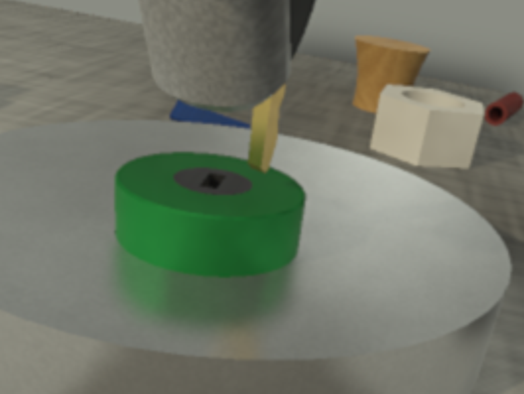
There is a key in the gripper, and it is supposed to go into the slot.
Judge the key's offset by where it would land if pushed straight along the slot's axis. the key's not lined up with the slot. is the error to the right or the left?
to the right
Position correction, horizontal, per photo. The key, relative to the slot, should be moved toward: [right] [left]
Left
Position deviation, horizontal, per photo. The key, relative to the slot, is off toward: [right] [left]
Right
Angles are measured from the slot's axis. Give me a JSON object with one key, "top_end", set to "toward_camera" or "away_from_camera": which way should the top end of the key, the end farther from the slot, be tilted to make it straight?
{"top_end": "away_from_camera"}
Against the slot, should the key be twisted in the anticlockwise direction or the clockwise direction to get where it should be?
anticlockwise
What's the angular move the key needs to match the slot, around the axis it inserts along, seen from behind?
10 degrees counterclockwise
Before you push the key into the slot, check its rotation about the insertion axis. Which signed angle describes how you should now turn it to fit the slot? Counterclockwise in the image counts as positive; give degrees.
+10°
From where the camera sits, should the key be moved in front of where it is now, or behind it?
behind
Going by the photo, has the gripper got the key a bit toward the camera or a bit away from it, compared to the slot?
A bit toward the camera, 1.7 mm.
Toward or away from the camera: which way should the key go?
Away from the camera
